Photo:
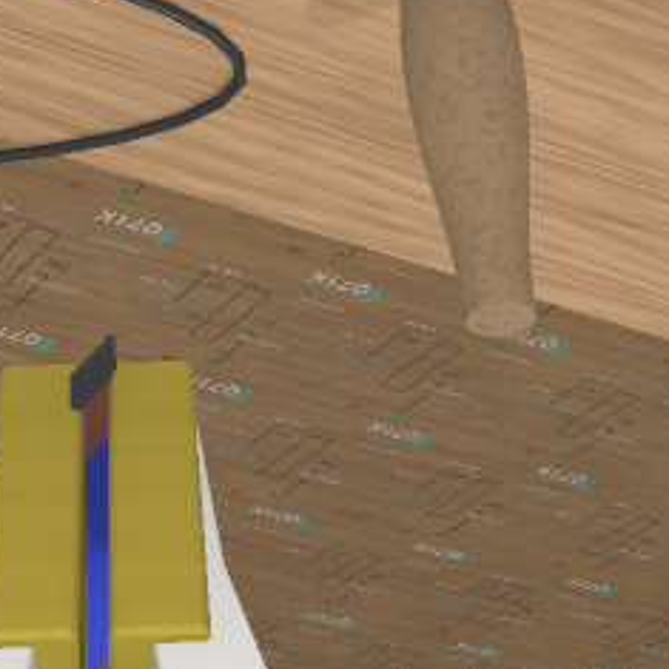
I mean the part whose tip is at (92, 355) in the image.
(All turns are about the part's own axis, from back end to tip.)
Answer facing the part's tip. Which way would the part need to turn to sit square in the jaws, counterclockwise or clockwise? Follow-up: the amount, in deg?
Counterclockwise, 28°
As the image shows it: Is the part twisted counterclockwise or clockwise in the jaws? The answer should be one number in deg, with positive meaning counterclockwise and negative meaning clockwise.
-28
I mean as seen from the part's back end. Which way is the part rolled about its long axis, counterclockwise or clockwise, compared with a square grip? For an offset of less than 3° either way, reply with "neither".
Counterclockwise
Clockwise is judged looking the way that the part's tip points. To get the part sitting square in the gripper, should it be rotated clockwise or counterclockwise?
Clockwise
